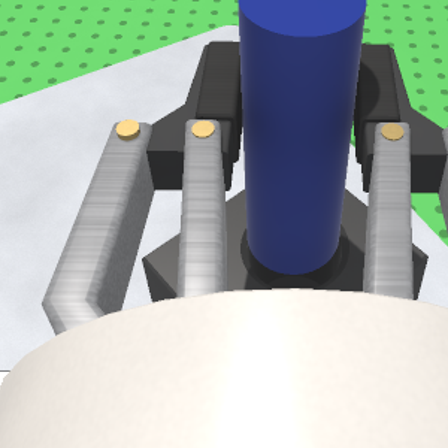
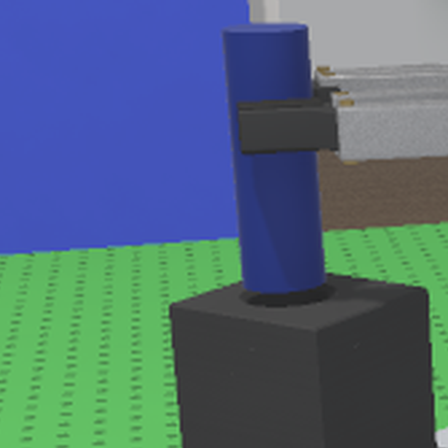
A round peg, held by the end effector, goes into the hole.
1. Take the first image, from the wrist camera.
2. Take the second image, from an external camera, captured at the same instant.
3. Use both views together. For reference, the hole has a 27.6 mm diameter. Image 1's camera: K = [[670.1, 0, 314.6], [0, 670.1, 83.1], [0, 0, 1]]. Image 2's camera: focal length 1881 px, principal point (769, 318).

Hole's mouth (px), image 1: (295, 245)
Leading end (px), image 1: (293, 234)
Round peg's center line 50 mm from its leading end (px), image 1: (298, 108)
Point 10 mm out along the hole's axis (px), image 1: (295, 224)
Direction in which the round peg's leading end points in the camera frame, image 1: [-0.04, 0.74, 0.67]
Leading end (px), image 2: (284, 282)
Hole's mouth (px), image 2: (288, 294)
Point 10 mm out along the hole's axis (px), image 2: (286, 264)
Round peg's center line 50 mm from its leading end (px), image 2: (272, 128)
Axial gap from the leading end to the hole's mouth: 4.2 mm
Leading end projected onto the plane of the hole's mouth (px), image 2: (285, 294)
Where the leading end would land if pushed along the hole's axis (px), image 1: (293, 242)
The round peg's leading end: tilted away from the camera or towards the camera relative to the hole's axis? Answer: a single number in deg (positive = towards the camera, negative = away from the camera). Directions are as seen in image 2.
0.6
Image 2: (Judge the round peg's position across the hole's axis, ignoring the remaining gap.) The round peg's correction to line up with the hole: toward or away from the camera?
Away
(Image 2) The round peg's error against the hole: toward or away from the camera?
Toward
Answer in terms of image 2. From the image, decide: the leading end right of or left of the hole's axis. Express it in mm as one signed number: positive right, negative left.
-1.0
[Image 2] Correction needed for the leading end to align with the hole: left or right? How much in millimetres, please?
Right, 1.0 mm
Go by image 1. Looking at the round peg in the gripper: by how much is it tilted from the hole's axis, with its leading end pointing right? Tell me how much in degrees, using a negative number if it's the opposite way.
-0.6
